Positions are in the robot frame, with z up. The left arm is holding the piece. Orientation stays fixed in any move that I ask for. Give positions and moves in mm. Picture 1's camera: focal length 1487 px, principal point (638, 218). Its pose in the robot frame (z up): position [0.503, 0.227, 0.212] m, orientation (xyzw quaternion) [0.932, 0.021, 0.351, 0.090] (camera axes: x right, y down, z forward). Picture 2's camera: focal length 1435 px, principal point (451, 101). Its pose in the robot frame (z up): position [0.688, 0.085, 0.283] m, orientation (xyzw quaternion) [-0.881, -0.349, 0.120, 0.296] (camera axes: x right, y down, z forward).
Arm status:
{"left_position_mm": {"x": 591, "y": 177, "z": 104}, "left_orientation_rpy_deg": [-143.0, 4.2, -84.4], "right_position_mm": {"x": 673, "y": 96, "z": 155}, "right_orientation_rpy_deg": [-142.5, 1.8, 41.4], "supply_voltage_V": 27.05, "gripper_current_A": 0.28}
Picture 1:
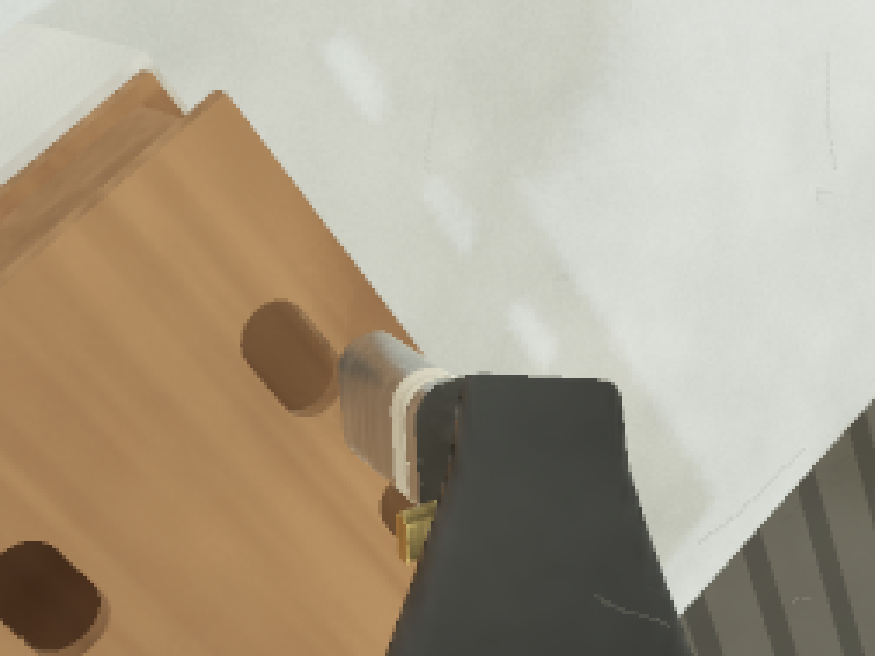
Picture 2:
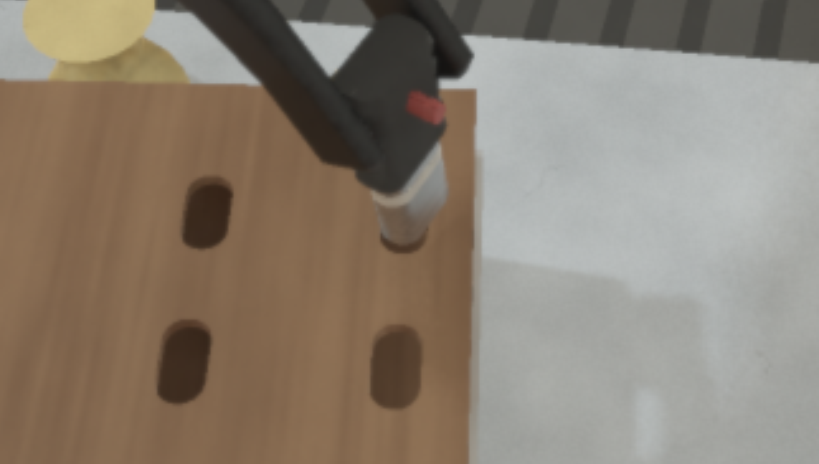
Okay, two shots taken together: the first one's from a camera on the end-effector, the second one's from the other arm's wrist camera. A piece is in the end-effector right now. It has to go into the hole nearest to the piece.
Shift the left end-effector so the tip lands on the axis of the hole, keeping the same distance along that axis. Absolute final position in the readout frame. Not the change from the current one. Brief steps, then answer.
Now at {"x": 591, "y": 177, "z": 104}
Move by {"x": -5, "y": 2, "z": 0}
x: 591 - 5 = 586
y: 177 + 2 = 179
z: 104 + 0 = 104
Answer: {"x": 586, "y": 179, "z": 104}
